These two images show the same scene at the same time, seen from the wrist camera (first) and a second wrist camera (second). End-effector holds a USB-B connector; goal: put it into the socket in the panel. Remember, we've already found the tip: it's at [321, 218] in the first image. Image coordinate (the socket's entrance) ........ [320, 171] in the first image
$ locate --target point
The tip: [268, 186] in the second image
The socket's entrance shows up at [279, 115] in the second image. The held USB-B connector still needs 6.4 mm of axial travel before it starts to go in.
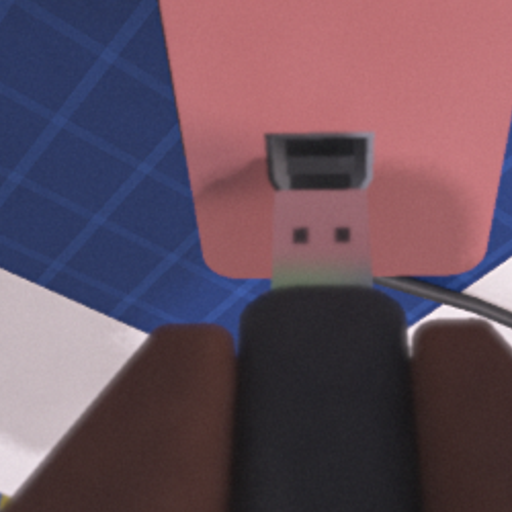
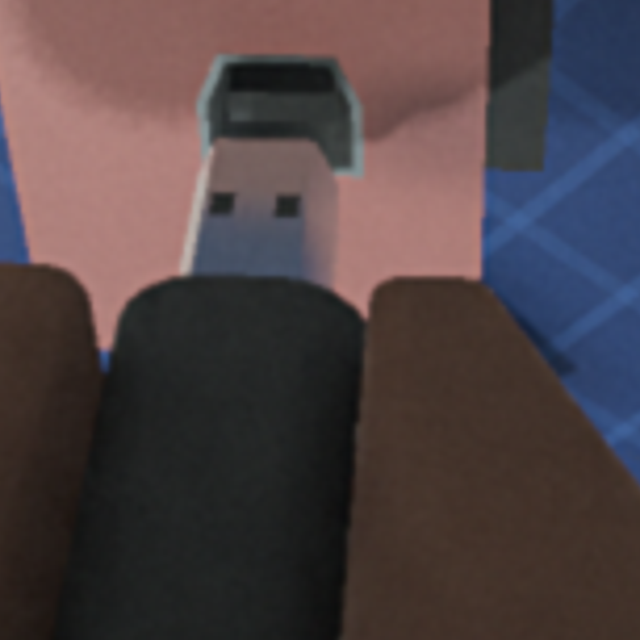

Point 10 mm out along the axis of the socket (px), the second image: [262, 229]
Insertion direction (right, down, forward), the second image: [0.00, -0.64, 0.77]
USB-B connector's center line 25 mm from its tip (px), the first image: [325, 461]
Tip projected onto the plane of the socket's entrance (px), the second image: [279, 115]
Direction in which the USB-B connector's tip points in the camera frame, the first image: [-0.03, -0.78, 0.62]
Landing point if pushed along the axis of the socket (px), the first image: [320, 171]
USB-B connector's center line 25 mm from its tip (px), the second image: [219, 536]
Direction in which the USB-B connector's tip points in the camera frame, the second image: [0.00, -0.64, 0.77]
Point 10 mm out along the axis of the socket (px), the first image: [321, 247]
